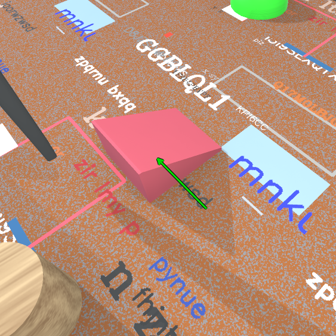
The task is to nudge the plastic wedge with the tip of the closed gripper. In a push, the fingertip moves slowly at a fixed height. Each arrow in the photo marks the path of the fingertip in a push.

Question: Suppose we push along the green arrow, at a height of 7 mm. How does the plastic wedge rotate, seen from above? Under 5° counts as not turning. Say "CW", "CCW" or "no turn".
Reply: no turn
